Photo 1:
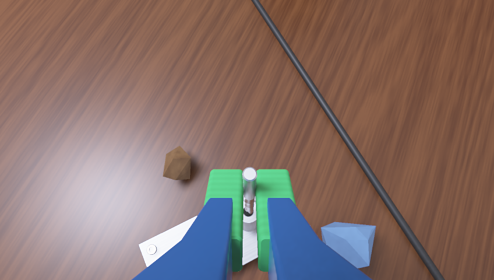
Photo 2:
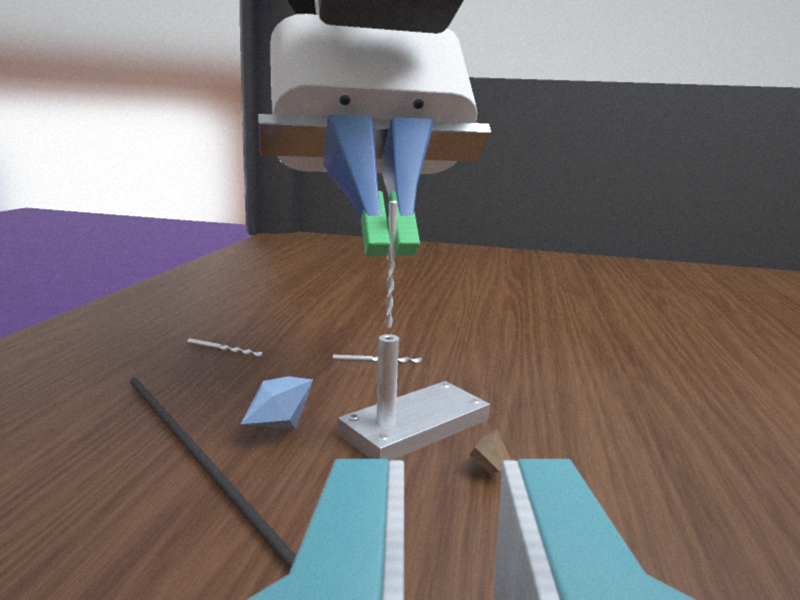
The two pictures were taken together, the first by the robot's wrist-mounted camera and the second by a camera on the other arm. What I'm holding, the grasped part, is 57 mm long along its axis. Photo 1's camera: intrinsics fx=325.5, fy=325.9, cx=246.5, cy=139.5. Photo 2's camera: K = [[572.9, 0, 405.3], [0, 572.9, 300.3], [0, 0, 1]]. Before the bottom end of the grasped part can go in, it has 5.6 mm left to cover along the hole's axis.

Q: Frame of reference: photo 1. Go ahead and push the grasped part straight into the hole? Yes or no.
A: Yes. It's lined up and straight, so guide it straight in.
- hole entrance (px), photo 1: (248, 211)
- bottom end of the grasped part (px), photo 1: (249, 209)
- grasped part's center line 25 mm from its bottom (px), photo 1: (249, 198)
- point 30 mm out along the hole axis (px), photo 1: (248, 198)
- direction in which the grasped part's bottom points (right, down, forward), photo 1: [0.00, 0.35, 0.94]
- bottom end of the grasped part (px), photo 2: (388, 326)
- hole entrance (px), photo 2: (388, 338)
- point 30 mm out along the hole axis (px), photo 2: (391, 274)
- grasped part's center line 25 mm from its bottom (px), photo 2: (390, 273)
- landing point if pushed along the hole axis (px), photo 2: (388, 337)
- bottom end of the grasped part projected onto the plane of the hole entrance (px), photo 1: (249, 211)

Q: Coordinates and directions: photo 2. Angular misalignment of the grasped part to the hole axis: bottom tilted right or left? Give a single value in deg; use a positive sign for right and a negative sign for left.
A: 0
